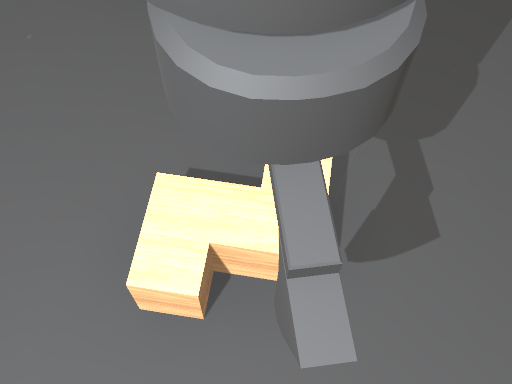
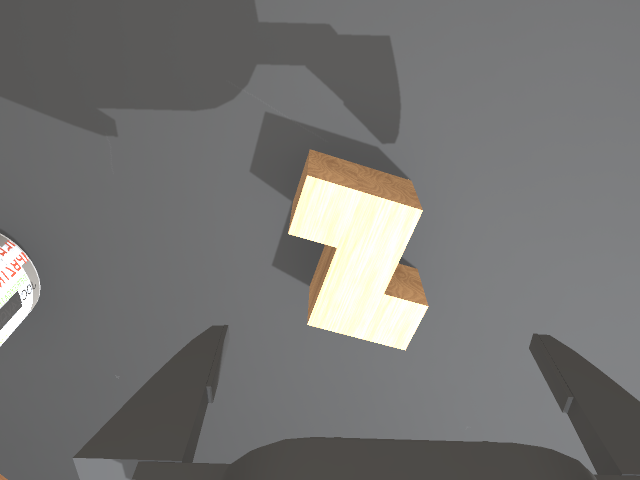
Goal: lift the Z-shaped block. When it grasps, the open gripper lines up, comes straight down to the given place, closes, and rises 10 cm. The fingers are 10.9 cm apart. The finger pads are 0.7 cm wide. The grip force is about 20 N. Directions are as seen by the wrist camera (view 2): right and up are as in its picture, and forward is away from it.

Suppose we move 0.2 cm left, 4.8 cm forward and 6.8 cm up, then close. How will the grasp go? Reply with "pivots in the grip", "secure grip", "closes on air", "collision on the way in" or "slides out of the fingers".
slides out of the fingers
